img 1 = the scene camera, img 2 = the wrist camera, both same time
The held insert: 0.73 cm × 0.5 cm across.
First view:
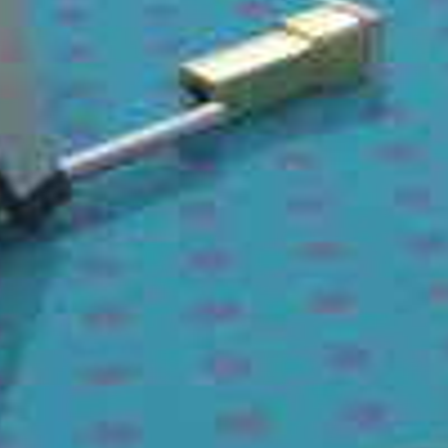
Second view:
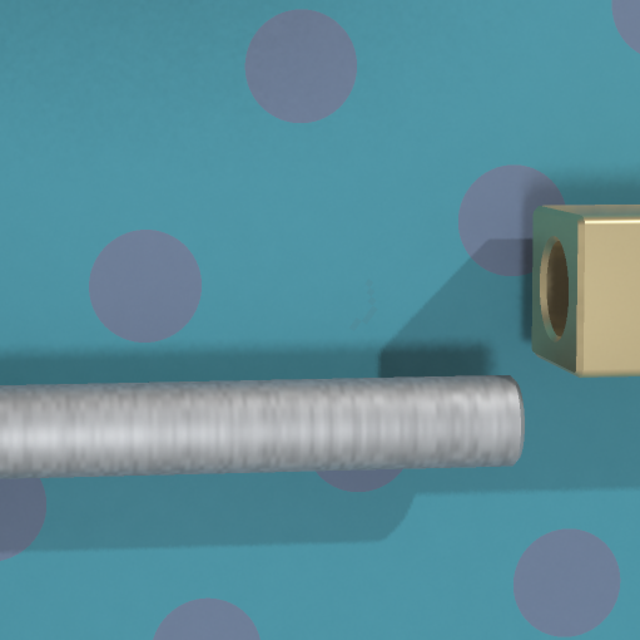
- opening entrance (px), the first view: [197, 95]
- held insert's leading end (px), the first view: [219, 114]
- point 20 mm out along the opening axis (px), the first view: [126, 121]
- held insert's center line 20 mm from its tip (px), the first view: [147, 141]
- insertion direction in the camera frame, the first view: [0.73, -0.38, 0.57]
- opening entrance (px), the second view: [553, 288]
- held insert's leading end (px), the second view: [515, 420]
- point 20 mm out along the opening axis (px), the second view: [307, 292]
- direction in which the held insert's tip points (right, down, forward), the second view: [1.00, -0.01, 0.07]
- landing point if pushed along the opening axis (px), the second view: [551, 419]
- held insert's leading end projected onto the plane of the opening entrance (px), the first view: [229, 110]

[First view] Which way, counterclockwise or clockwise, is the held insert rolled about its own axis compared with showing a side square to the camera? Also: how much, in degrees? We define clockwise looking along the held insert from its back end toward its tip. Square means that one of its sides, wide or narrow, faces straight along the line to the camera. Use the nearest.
Unclear from this view: probably between 50 degrees clockwise and 4 degrees counterclockwise. A closer look or another angle would help.

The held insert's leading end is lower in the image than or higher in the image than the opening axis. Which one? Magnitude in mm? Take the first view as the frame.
lower, 5.3 mm

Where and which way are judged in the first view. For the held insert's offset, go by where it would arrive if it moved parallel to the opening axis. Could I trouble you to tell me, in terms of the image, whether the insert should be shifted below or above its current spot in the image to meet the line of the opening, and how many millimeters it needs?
Above, 5.3 mm

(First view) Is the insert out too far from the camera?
No

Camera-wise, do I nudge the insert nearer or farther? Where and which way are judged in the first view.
farther

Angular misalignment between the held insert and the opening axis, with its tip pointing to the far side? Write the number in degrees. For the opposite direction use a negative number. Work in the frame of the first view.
0

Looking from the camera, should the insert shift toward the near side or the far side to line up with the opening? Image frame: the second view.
Near side

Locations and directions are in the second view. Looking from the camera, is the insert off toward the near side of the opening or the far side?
Far side
